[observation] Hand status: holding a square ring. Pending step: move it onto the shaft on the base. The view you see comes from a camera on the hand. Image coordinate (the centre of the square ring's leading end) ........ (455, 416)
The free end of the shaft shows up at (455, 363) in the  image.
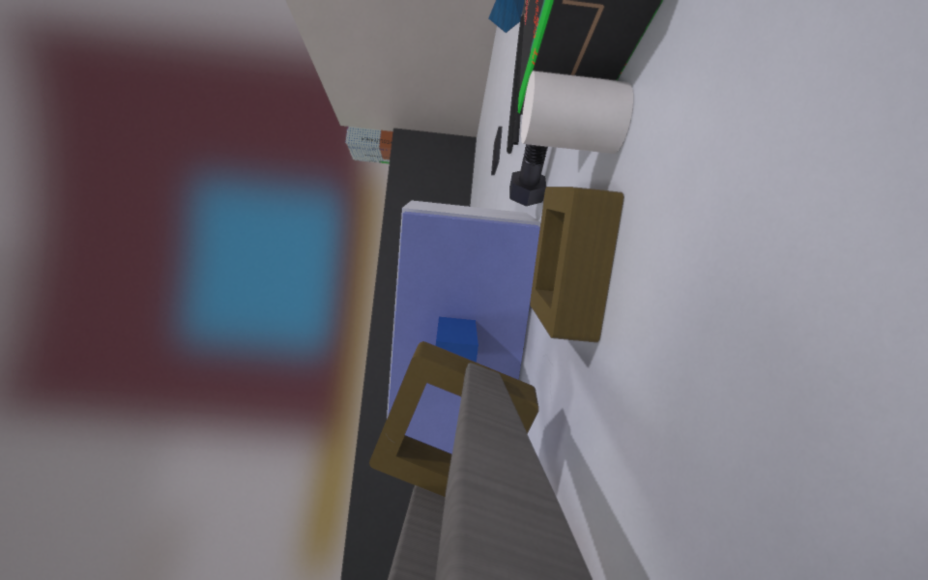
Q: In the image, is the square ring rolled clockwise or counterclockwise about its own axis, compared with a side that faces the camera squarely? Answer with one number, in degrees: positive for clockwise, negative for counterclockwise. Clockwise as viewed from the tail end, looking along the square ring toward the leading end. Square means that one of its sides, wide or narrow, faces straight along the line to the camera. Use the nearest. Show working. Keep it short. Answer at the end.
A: Across its leading end, its midline runs from (398, 392) to (512, 439)
Square to the camera, that would run from (394, 405) to (516, 427)
So it's rolled about 13° clockwise
So: 13
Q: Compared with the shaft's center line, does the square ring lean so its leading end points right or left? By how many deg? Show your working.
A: Leading end at (455, 416)
10 mm back along its center line: (452, 432)
If it were straight, that would be at (455, 433)
The difference has a component of 2.7 px left
At about 3.36 px/mm, that's 2.7 / 3.36 = 0.8 mm
Its tail end leans asin(0.8 / 10) = 5° that way, so its leading end points right
So: 5 deg right
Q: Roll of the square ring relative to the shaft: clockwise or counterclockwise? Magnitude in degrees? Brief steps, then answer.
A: Across its leading end, its midline runs from (398, 392) to (512, 439)
Matched to the shaft, that would run from (394, 408) to (517, 424)
So it's rolled about 16° clockwise
So: 16 deg clockwise
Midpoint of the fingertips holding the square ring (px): (455, 430)
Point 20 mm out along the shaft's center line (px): (454, 384)
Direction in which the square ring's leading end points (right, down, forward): [0.07, -0.24, 0.97]
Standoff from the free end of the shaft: 45.0 mm
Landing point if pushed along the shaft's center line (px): (455, 360)
